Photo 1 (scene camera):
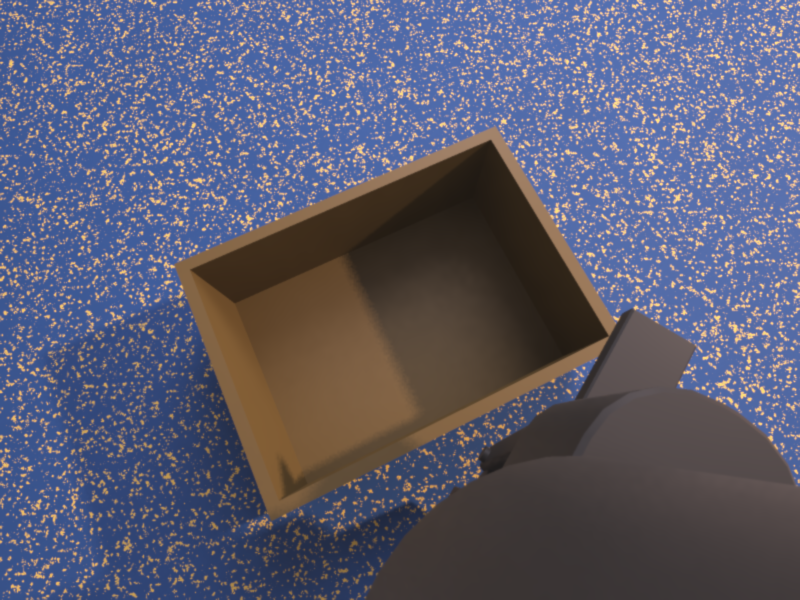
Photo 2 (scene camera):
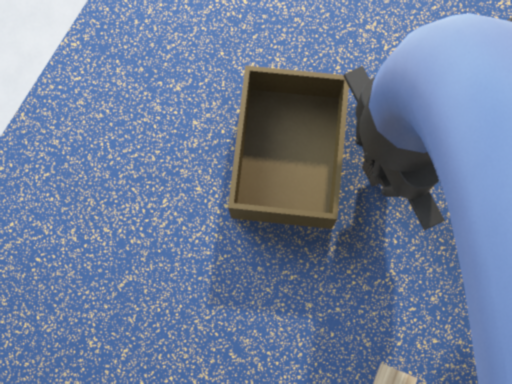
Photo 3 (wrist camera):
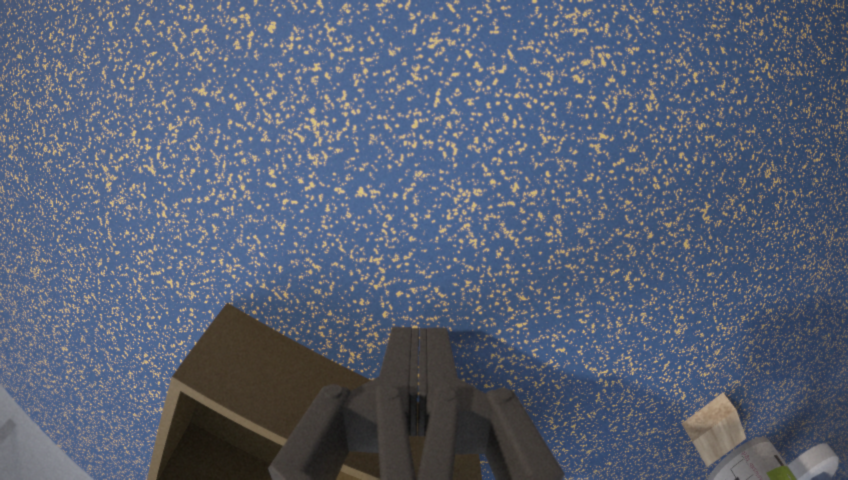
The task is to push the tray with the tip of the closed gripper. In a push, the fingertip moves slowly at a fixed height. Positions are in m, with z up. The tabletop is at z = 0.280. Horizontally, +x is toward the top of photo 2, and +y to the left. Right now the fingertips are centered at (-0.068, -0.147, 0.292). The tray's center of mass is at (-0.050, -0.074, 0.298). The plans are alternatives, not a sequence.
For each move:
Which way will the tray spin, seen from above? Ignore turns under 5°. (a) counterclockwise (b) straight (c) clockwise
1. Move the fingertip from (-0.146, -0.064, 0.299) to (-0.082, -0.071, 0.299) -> b
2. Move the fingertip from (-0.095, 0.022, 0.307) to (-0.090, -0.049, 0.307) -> a
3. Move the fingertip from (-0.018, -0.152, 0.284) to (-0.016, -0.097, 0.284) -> a
